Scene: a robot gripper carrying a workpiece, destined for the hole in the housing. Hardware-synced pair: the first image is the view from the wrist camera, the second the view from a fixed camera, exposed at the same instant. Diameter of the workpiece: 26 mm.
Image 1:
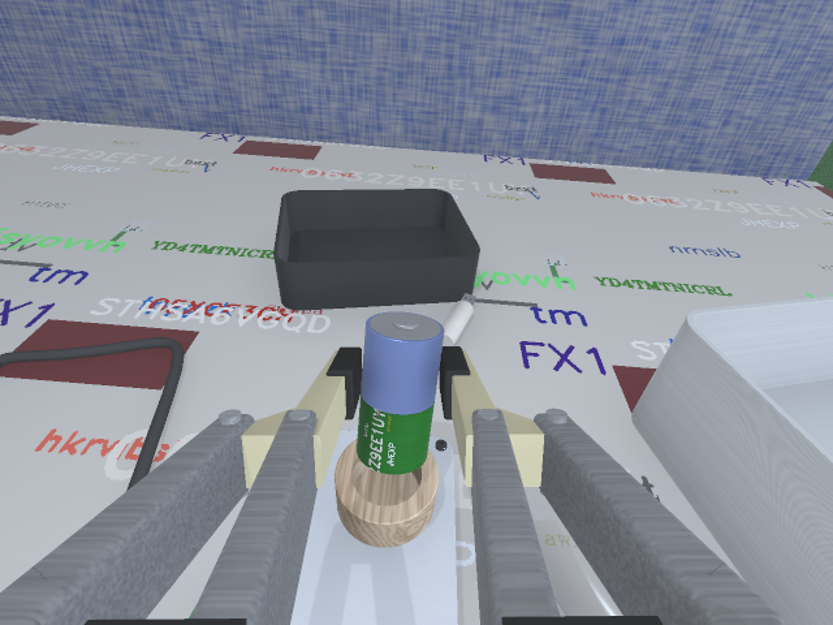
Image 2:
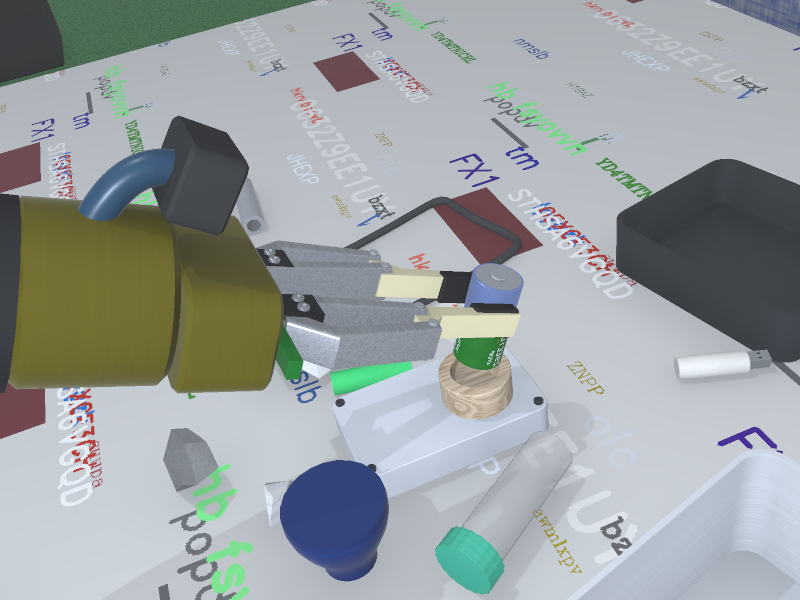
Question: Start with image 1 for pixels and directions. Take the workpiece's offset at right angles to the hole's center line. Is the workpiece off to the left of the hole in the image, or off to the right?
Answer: It's off to the right.
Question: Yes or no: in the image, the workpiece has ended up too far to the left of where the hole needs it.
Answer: No
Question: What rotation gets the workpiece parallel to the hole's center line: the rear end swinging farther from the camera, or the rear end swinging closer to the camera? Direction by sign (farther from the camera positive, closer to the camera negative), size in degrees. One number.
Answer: -18.5
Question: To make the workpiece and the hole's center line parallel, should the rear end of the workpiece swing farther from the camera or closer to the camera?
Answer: closer
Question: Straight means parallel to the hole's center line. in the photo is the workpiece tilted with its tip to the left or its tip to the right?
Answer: left
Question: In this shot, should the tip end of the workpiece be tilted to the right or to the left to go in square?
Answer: It should be tilted to the right.
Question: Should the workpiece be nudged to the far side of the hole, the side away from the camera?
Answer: No
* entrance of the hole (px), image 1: (387, 472)
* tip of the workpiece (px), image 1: (392, 451)
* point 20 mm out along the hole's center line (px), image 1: (388, 440)
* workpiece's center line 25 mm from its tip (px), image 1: (398, 391)
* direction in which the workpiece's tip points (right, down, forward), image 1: [-0.11, 0.93, 0.34]
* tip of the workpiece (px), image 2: (476, 354)
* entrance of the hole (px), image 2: (474, 369)
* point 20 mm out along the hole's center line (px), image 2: (470, 342)
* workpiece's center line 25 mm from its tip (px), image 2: (487, 317)
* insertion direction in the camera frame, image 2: [0.15, 0.78, 0.61]
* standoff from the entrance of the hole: 11 mm
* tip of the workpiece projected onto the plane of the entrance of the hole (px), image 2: (478, 369)
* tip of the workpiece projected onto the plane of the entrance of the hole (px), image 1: (391, 468)
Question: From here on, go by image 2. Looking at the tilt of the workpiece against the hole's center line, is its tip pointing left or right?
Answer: left
